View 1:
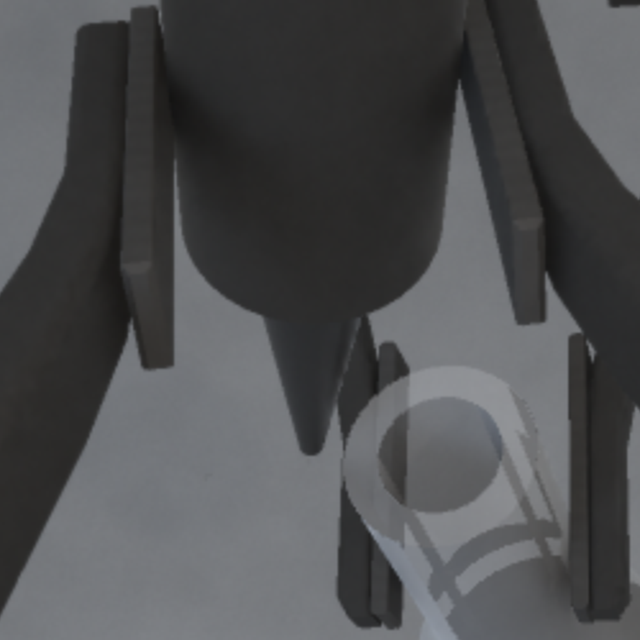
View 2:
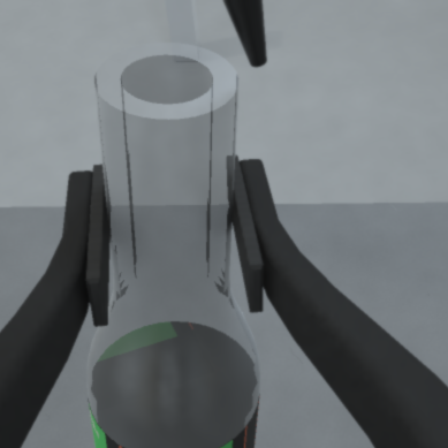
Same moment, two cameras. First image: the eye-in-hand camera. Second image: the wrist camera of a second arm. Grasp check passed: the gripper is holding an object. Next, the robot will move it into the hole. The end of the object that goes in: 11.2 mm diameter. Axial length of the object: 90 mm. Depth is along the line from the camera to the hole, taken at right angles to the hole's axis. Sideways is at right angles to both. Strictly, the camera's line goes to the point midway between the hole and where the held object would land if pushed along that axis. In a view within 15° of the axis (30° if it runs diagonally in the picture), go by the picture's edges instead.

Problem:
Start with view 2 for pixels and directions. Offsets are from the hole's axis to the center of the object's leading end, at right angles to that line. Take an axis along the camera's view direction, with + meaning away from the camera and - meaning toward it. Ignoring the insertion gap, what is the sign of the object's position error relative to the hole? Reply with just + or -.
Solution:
+
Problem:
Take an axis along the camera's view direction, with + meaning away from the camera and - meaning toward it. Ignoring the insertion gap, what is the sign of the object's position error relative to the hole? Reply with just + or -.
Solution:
+
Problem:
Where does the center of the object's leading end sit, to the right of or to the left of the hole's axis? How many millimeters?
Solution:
Right, 11.6 mm
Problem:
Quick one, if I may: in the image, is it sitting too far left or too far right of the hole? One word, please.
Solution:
right
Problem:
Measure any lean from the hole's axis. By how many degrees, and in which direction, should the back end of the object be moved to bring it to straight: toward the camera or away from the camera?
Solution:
6°, away from the camera
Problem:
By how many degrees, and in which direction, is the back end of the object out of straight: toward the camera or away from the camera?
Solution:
6°, toward the camera
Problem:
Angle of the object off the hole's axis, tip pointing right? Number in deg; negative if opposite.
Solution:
15
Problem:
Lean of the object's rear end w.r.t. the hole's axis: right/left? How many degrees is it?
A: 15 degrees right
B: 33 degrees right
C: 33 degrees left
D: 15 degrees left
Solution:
D
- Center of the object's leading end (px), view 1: x=311, y=445
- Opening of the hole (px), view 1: x=440, y=454
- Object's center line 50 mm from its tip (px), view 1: x=314, y=88
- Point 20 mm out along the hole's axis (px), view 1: x=388, y=351
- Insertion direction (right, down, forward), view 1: [0.16, 0.51, 0.85]
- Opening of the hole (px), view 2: x=167, y=78
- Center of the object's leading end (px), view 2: x=258, y=61
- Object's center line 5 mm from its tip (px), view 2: x=250, y=28
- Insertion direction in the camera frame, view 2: [-0.06, 0.71, 0.71]
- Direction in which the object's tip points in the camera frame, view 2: [0.21, 0.61, 0.76]
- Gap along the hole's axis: 2.5 mm
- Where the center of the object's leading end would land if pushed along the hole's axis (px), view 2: x=257, y=78
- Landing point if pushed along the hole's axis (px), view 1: x=318, y=456
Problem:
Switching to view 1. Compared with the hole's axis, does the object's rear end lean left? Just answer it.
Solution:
No
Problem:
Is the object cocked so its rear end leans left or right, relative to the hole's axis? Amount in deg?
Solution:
Right, 16 degrees
